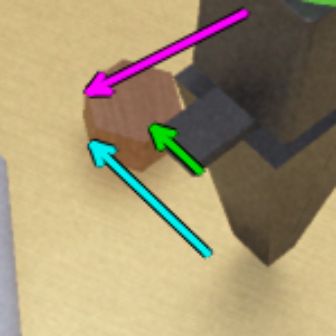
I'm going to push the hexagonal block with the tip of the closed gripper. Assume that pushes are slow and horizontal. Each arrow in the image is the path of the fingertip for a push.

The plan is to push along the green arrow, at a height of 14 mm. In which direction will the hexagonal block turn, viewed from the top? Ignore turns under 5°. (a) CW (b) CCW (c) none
c
